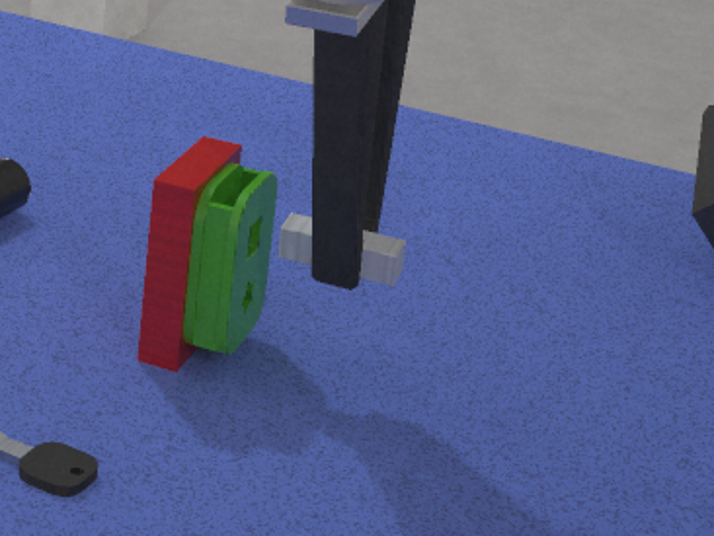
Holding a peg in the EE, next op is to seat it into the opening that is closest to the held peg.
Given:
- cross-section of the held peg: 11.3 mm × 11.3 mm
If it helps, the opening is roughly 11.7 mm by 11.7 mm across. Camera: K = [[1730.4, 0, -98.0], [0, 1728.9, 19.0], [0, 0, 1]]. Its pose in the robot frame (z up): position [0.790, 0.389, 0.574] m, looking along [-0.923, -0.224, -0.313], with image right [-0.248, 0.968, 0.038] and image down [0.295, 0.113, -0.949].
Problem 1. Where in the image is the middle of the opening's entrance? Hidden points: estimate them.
(254, 237)
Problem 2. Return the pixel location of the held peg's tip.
(285, 234)
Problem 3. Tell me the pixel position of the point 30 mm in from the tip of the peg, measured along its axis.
(377, 258)
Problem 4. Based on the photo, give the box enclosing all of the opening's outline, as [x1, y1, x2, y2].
[246, 215, 262, 260]
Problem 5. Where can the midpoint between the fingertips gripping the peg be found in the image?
(342, 271)
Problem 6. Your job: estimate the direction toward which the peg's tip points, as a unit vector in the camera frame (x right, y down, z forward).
[-0.87, -0.19, 0.46]
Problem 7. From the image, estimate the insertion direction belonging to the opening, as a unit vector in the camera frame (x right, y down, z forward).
[-0.87, -0.19, 0.46]
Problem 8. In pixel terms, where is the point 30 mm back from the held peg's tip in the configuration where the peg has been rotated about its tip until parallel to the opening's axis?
(377, 258)
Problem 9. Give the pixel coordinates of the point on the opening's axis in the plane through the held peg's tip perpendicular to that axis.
(283, 245)
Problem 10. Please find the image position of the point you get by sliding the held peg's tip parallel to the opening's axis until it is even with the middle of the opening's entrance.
(256, 227)
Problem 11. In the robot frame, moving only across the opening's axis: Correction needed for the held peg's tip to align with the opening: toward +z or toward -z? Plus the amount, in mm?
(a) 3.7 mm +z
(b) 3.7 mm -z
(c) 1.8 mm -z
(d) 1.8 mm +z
b
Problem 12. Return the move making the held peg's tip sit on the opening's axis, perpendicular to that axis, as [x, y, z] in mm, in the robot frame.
[0.2, -0.1, -3.7]
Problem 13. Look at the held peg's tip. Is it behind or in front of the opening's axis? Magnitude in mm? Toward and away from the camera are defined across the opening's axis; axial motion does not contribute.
Unclear from this view: probably between 6.0 mm in front and 5.0 mm behind. I'd look again from closer, or from another side.
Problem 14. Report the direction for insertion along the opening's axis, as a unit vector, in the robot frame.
[-0.26, -0.96, 0.00]
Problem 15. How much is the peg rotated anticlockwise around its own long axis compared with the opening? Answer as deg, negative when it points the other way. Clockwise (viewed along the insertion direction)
+7
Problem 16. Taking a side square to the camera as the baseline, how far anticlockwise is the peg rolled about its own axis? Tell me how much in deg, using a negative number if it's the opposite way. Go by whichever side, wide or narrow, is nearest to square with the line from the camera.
+32
